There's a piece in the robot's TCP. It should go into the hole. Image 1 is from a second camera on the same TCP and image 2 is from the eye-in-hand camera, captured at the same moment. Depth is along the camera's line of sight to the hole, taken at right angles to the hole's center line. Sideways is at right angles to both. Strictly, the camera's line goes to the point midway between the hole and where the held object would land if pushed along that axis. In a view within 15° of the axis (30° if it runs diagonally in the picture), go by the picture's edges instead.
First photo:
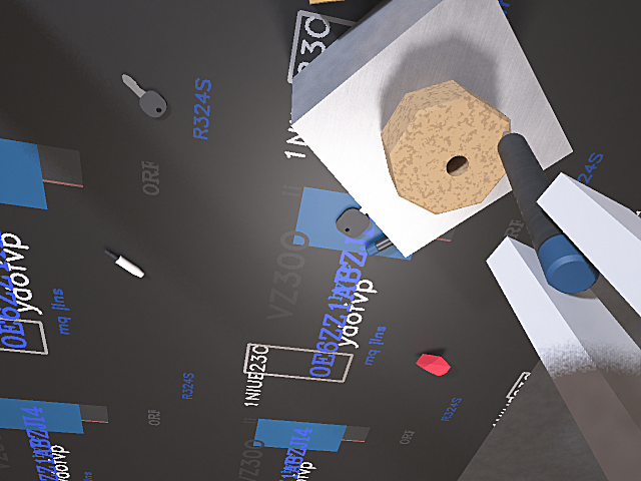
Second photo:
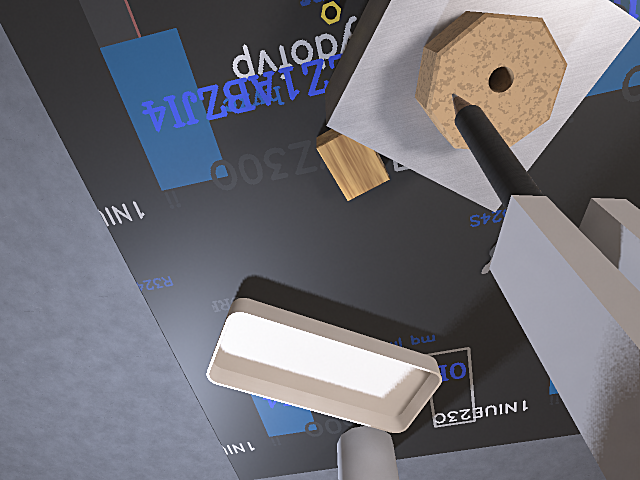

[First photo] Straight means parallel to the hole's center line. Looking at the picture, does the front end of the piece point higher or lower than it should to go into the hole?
lower
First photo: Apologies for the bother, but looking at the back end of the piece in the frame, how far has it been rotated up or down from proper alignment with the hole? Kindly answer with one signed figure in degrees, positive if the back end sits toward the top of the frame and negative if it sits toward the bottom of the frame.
+2°
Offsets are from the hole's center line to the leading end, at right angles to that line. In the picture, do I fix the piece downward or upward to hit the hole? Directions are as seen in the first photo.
Fix it downward in the picture.
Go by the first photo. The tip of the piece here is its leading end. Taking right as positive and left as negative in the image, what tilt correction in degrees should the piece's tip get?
-15°
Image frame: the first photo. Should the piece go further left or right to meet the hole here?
left
